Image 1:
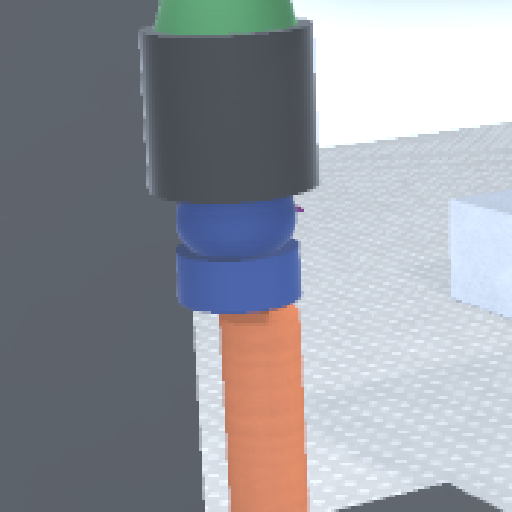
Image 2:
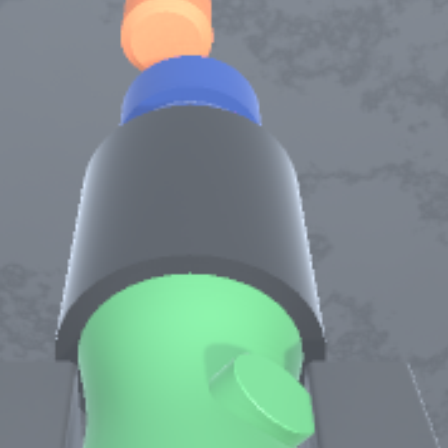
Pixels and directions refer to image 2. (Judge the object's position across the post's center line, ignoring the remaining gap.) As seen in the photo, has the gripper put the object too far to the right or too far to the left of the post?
It has put it too far to the right.
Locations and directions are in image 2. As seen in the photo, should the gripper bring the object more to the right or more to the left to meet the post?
It should bring it more to the left.
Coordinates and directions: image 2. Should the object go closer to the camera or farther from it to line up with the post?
Closer
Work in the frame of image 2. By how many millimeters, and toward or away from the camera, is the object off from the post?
10 mm away from the camera.
